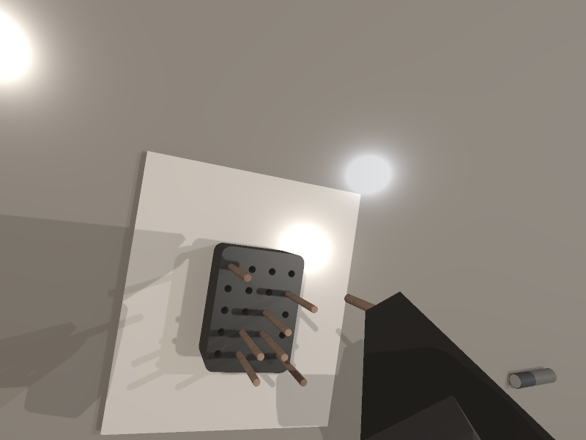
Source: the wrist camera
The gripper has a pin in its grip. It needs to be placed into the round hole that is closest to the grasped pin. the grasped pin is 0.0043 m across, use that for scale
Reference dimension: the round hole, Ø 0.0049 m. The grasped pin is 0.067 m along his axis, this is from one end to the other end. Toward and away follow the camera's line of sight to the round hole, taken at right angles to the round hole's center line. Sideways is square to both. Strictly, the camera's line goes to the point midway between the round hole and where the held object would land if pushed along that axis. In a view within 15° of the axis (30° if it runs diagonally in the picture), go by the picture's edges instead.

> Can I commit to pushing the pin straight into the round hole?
Yes. It's lined up and straight, so slide it straight in.
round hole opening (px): [291, 273]
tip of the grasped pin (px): [347, 298]
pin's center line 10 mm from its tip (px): [358, 302]
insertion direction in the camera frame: [-0.35, -0.02, 0.94]
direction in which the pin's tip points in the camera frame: [-0.35, -0.02, 0.94]
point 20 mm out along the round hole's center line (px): [302, 278]
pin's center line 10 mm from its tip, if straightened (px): [358, 302]
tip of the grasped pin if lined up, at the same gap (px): [347, 298]
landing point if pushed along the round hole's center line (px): [291, 273]
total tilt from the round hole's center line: 0 degrees
